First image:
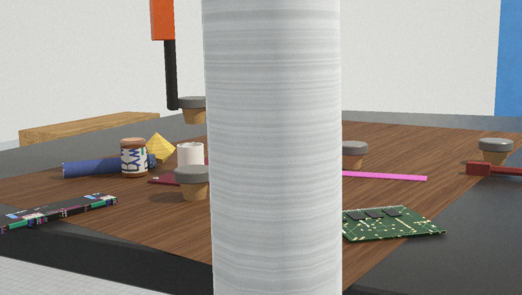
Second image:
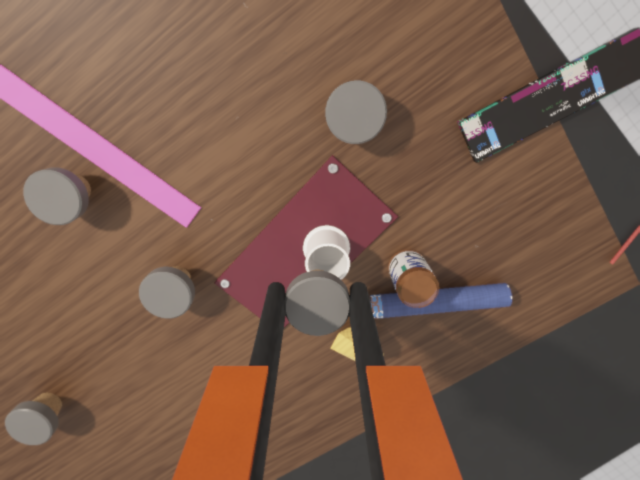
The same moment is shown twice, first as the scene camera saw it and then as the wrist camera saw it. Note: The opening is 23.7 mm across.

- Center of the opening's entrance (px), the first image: (190, 144)
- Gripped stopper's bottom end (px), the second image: (317, 284)
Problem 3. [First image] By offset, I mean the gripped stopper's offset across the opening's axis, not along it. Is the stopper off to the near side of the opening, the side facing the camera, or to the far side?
far
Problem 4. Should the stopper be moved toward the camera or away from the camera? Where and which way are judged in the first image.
toward the camera
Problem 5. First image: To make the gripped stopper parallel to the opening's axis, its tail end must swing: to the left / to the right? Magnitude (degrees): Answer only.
0 degrees
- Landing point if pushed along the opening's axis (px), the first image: (195, 143)
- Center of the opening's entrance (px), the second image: (327, 264)
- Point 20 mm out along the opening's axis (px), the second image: (328, 279)
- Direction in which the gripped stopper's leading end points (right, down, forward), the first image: [0.02, 0.98, 0.18]
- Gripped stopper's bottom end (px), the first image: (194, 123)
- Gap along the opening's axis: 0.0209 m
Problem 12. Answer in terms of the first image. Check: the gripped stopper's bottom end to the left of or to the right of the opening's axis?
Right
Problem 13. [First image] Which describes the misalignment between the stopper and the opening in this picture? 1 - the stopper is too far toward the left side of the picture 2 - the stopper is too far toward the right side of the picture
2
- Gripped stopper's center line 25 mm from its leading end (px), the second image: (317, 308)
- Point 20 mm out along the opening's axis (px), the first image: (189, 124)
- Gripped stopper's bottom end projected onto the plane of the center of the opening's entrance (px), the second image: (317, 268)
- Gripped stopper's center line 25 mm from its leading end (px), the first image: (193, 97)
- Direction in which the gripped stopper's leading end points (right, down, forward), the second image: [0.00, -0.33, 0.94]
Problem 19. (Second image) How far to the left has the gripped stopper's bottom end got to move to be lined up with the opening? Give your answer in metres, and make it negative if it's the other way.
-0.0061
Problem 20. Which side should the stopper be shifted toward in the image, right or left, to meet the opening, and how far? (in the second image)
Right, 6.1 mm
